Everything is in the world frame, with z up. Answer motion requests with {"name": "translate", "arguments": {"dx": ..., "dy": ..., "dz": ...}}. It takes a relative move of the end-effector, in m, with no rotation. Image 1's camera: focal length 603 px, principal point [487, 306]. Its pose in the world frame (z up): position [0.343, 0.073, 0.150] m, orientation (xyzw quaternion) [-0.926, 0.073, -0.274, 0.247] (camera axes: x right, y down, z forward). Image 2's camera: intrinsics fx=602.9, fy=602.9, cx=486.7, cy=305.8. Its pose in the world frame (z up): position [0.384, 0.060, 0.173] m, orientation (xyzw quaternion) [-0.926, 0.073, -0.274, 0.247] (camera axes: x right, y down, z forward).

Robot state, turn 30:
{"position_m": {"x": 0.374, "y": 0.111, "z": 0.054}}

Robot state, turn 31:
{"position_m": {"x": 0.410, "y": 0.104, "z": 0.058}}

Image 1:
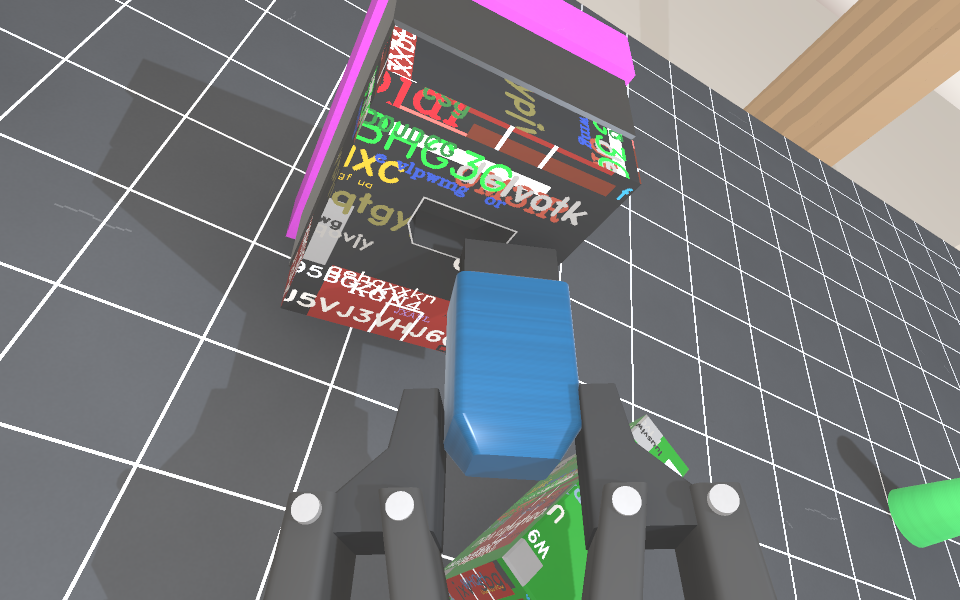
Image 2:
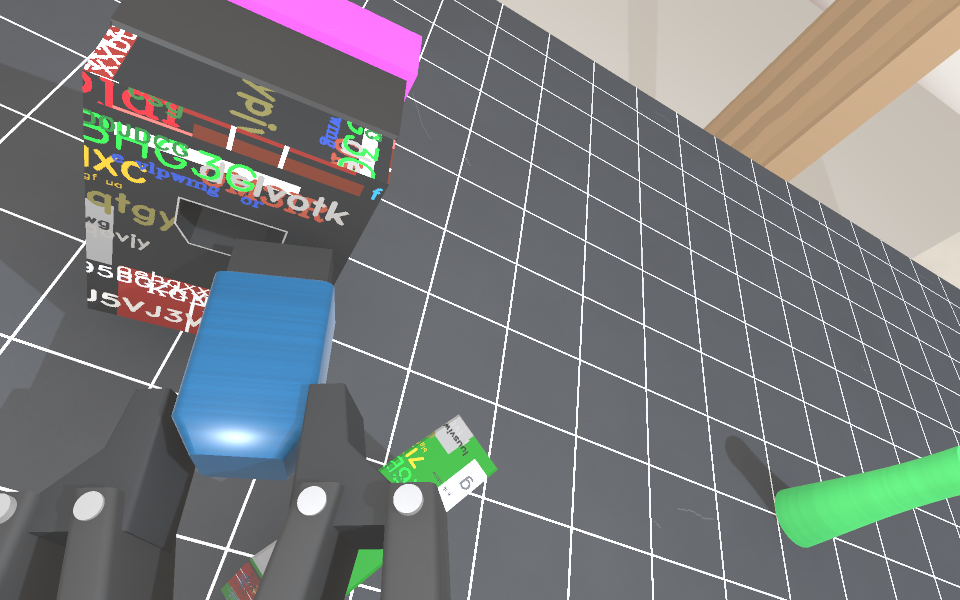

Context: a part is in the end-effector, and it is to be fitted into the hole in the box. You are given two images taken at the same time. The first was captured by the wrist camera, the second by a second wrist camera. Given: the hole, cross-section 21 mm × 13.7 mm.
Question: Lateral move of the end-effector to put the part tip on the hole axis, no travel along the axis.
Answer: {"name": "translate", "arguments": {"dx": -0.012, "dy": 0.004, "dz": 0.002}}
